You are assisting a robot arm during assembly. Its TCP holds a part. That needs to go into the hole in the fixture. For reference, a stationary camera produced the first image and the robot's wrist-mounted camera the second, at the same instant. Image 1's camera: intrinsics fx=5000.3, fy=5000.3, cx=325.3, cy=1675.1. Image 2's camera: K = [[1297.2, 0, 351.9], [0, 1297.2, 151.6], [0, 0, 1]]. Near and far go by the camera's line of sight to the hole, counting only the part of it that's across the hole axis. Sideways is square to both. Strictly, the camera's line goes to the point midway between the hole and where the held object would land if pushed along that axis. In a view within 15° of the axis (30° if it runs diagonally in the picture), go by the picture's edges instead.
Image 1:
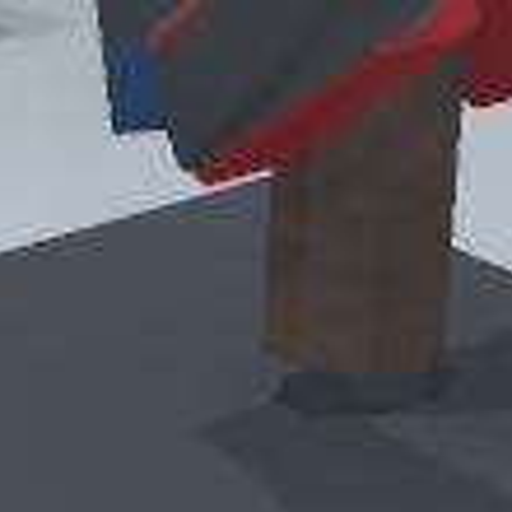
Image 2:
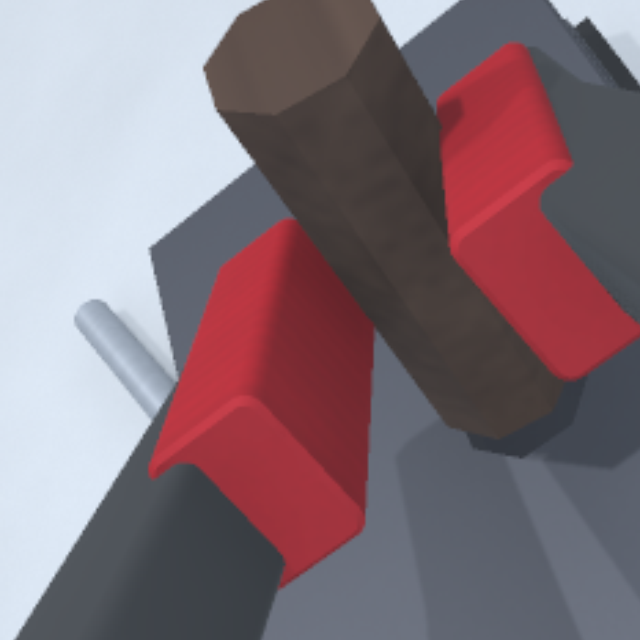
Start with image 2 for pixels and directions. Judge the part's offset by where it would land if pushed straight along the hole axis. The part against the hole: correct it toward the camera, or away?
toward the camera
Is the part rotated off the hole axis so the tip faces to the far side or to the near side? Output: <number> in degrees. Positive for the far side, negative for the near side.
3
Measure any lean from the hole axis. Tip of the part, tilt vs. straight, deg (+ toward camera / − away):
-3°
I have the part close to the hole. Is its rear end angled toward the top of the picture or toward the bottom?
Top
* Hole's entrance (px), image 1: (365,385)
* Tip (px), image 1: (352,354)
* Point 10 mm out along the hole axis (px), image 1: (353,267)
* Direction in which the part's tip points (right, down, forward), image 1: [-0.06, 0.89, 0.45]
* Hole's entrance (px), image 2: (520,385)
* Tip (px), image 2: (500,371)
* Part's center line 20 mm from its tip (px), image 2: (424,254)
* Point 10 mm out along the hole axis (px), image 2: (468,343)
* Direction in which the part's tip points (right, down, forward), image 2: [0.42, 0.64, 0.64]
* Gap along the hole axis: 0.26 cm
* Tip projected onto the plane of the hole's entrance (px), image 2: (513,382)
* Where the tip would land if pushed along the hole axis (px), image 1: (355,385)
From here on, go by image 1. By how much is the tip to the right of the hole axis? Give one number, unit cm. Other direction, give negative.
-0.08
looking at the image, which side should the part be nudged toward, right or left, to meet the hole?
right
